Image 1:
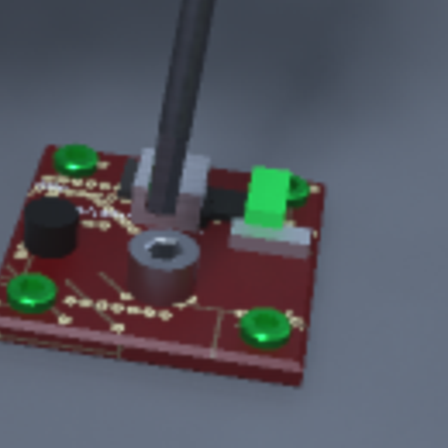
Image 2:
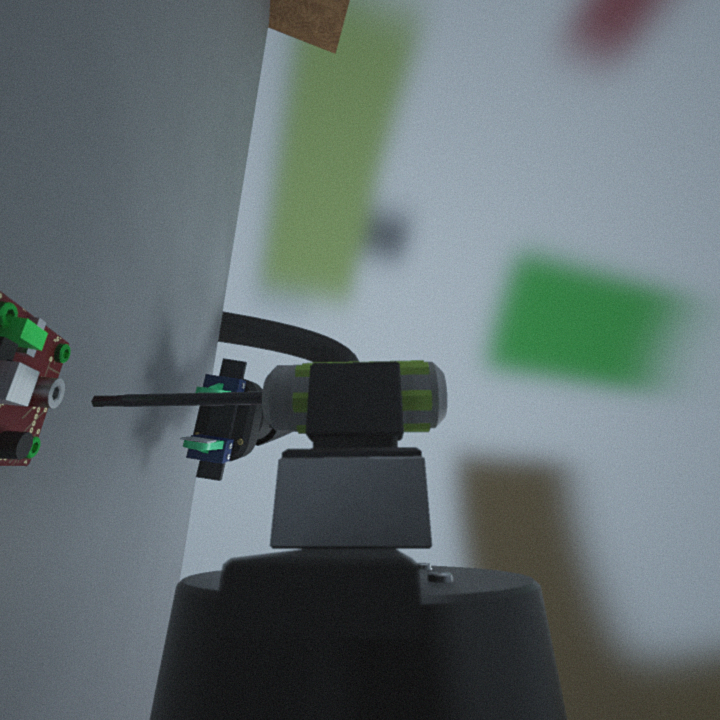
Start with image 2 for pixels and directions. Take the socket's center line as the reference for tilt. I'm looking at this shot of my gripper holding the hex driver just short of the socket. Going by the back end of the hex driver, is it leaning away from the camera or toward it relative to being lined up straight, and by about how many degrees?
Toward the camera, 20°
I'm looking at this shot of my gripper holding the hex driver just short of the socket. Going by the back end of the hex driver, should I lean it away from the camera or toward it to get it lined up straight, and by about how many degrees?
Away from the camera, 20°
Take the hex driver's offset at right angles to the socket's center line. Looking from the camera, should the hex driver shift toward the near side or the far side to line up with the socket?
Near side
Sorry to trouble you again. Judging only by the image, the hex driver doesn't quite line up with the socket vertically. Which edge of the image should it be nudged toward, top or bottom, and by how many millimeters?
Top, 1.3 mm
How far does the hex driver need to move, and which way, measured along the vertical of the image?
1.3 mm toward the top
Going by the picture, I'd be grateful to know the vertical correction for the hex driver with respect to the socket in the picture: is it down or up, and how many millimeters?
Up, 1.3 mm
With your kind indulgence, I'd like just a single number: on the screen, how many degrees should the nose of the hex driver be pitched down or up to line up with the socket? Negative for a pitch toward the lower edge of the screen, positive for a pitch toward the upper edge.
+6°
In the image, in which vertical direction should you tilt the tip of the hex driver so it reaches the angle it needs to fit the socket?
Up
